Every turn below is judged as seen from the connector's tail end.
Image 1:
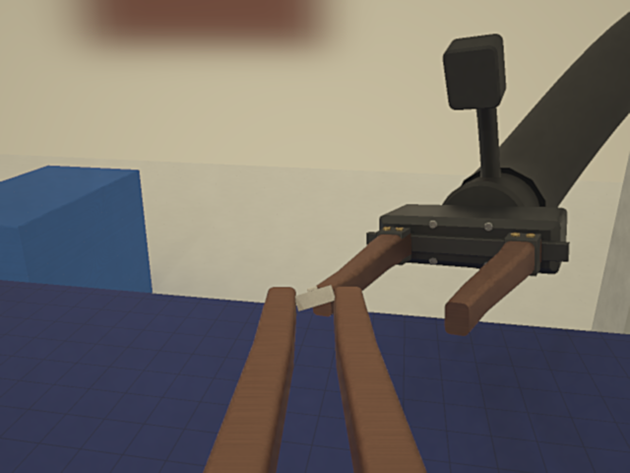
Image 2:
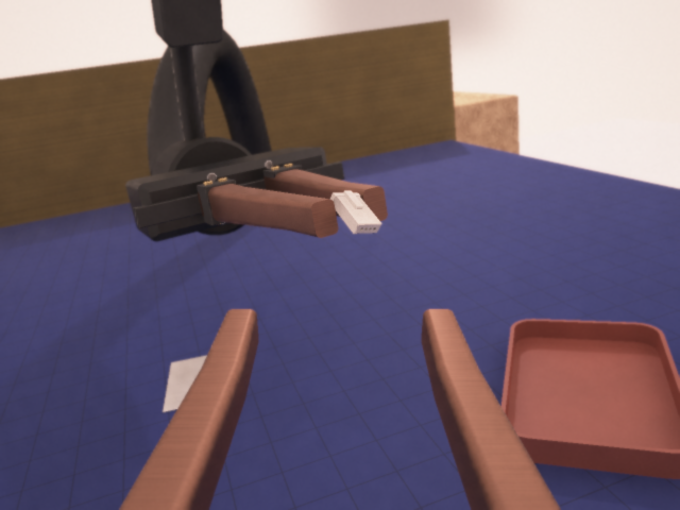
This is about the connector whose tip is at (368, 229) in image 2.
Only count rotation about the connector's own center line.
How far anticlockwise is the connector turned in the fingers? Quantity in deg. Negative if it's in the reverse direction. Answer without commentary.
17
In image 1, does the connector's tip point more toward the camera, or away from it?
Away
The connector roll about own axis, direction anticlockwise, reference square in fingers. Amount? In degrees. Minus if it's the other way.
17
